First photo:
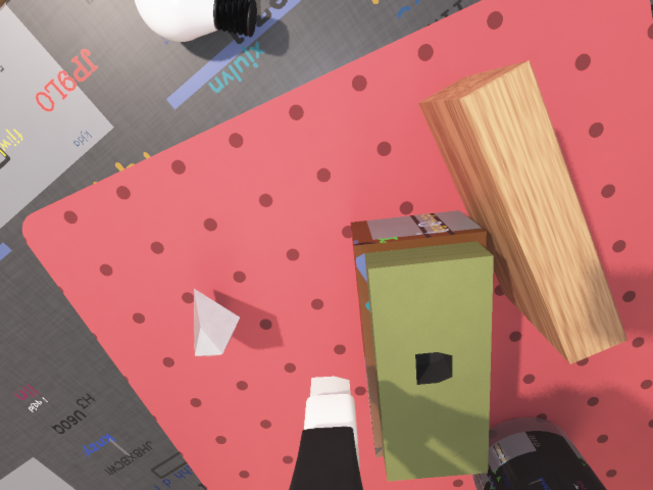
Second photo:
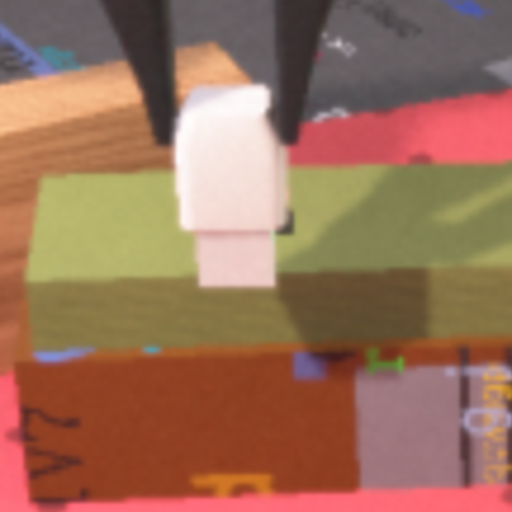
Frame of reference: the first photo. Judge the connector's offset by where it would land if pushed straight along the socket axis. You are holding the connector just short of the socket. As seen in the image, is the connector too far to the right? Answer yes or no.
No
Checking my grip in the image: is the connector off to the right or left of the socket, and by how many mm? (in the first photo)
Left, 43 mm
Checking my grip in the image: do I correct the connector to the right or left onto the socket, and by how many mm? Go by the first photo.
Right, 43 mm
